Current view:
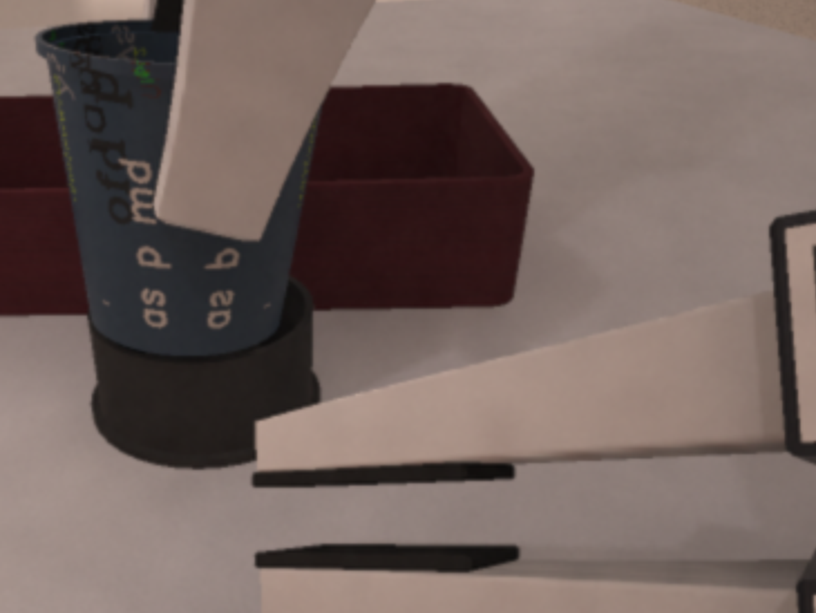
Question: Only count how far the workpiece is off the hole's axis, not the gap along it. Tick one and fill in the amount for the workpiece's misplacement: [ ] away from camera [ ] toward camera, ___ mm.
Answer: Toward camera, 7 mm

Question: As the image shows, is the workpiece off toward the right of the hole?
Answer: No

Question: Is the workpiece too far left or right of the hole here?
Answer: left

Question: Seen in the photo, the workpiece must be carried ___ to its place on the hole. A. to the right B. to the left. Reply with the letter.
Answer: A

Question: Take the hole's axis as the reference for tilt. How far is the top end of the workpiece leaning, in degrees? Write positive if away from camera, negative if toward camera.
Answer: +3°

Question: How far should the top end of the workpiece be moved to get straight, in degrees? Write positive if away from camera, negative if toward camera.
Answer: -3°

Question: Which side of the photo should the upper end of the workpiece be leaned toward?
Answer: The left.

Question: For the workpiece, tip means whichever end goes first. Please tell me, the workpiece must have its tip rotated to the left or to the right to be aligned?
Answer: To the right.

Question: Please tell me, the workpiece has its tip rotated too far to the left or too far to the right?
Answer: Too far to the left.
